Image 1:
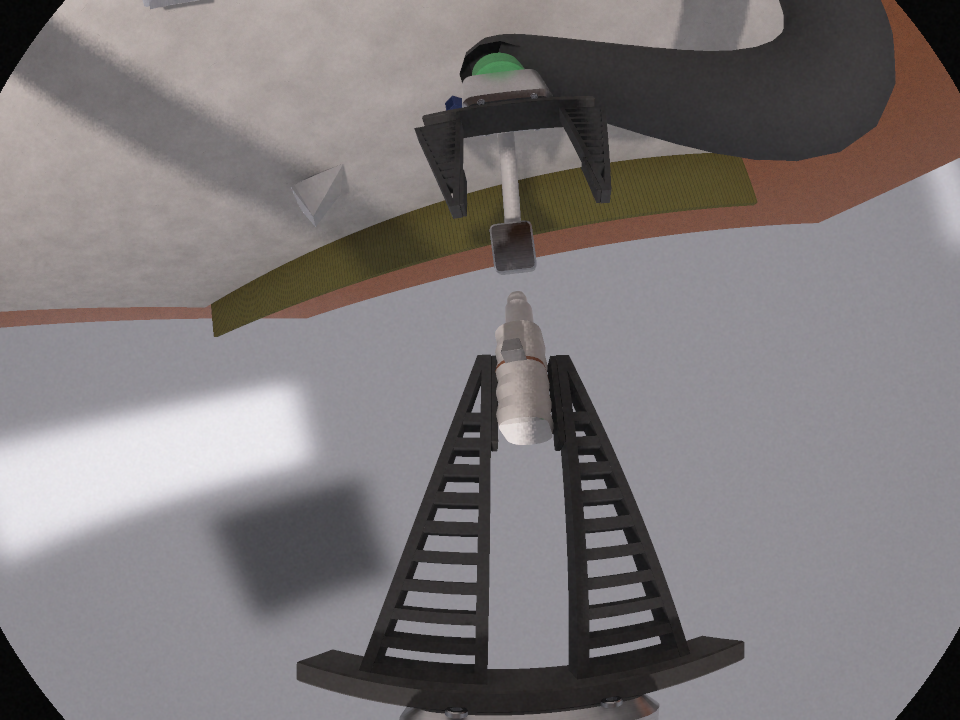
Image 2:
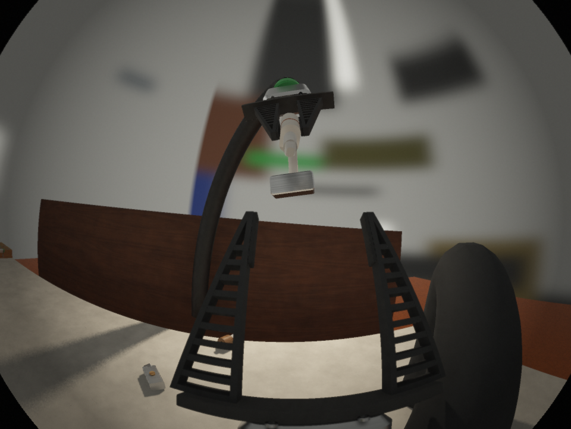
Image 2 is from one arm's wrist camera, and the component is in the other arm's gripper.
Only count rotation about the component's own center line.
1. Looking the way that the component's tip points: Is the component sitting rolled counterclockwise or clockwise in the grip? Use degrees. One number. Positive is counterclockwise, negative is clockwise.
16
